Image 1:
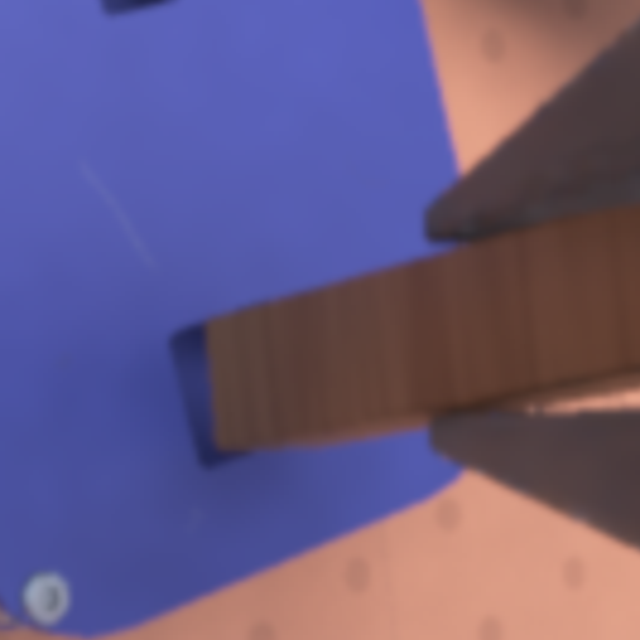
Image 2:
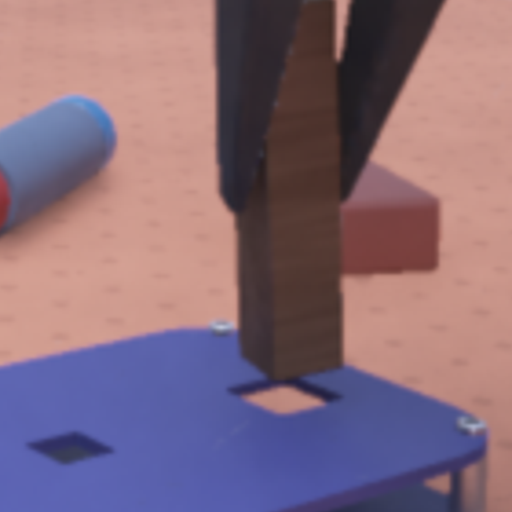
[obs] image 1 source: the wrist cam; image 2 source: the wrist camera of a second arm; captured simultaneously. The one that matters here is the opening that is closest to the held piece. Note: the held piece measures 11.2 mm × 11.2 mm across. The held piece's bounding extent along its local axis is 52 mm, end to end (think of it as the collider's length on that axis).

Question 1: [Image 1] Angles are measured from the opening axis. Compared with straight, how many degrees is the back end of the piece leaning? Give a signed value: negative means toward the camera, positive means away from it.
-2°

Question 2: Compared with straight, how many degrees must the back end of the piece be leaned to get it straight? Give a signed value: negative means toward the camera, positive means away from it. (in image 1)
+2°

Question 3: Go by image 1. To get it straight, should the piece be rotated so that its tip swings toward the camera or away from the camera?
Toward the camera

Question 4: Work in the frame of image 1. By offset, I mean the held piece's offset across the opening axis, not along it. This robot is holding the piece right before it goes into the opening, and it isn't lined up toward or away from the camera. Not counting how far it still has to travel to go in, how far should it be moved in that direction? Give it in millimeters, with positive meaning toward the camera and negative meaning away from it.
-1.2 mm

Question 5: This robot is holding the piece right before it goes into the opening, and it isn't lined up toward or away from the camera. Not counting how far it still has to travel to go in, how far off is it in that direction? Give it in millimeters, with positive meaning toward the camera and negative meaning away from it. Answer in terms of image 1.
+1.2 mm

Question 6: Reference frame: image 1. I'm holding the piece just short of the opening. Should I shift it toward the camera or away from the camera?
I should shift it away from the camera.

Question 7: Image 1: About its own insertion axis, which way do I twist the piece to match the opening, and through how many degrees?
Counterclockwise, through 16 degrees.

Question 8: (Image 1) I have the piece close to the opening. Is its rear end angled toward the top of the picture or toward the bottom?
Top

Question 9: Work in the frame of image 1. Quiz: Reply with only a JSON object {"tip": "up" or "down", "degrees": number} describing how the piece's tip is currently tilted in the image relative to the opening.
{"tip": "down", "degrees": 6}

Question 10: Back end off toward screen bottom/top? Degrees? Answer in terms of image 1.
Toward screen top, 6°
